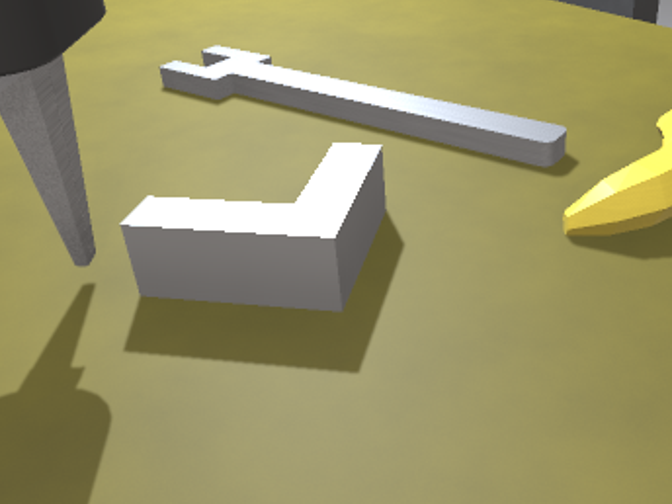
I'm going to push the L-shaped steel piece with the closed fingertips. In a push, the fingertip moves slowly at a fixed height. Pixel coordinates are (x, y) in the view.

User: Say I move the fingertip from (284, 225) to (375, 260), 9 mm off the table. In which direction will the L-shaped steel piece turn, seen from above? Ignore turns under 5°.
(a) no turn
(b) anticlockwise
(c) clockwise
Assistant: c
